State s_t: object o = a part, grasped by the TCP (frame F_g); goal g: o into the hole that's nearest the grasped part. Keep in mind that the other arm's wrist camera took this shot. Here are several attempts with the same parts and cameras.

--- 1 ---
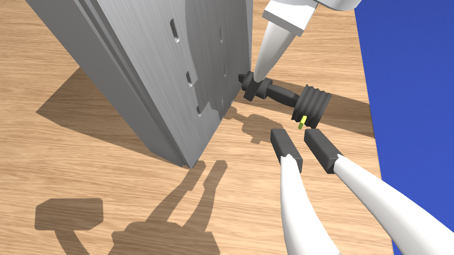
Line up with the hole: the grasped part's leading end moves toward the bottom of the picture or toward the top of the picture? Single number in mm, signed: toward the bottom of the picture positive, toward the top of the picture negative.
-1
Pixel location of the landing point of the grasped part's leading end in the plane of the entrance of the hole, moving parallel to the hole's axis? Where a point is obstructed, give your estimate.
(225, 72)

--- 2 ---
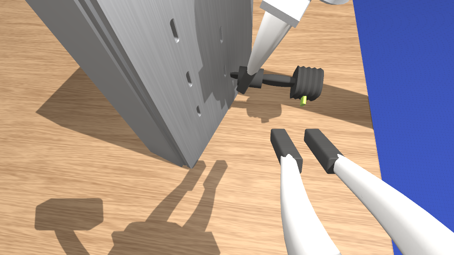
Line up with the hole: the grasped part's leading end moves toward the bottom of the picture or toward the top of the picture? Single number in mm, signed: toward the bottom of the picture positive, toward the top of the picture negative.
-2
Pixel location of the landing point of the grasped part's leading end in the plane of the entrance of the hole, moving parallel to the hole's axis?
(225, 73)

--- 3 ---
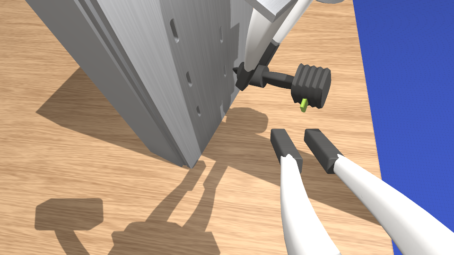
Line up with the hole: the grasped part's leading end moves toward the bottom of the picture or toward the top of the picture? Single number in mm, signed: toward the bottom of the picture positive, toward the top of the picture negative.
4
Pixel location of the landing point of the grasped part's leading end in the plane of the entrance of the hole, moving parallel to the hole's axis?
(224, 67)
